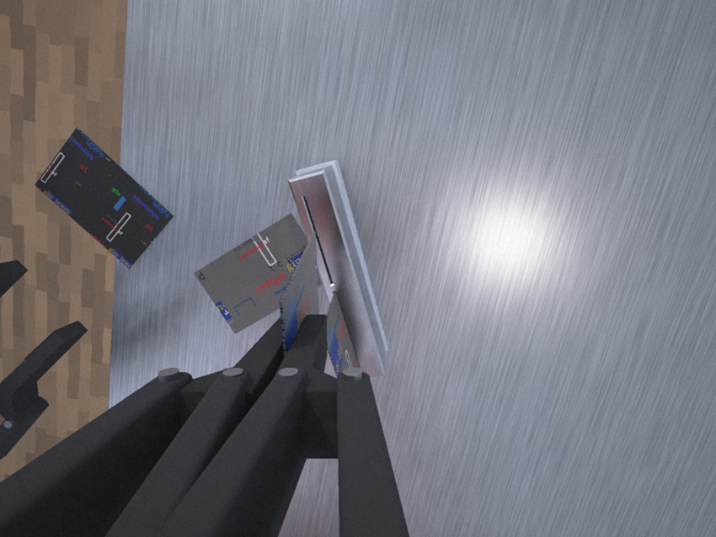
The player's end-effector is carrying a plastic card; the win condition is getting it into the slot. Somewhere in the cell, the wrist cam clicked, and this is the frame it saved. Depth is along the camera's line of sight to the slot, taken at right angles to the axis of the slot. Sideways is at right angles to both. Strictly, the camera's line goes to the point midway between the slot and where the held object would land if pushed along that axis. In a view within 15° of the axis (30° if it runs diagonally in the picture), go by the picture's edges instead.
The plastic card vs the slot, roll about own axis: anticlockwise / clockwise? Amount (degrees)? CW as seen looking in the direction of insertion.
clockwise, 15°
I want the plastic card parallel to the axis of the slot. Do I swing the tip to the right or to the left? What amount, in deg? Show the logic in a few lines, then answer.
Tip at (316, 283)
30 mm back along its center line: (309, 307)
If it were straight, that would be at (306, 308)
The difference has a component of 2.9 px to the right
At about 2.31 px/mm, that's 2.9 / 2.31 = 1.3 mm
Its rear end leans asin(1.3 / 30) = 2° that way, so its tip points to the left
Answer: right, 2°
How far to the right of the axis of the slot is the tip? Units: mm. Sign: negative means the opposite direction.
9.1
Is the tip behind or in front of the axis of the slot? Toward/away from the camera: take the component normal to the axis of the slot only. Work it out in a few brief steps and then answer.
Tip at (316, 283), slot at (318, 242)
Gap along the axis ≈ 34.5 mm
Pushed straight in, it lands at (325, 262)
Its miss has a component of 14.7 px away from the viewer
Scale that way ≈ 1.62 px/mm
Offset = 14.7 / 1.62 = 9.1 mm
Answer: behind
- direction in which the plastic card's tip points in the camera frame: [-0.03, -0.32, 0.95]
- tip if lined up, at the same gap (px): (308, 260)
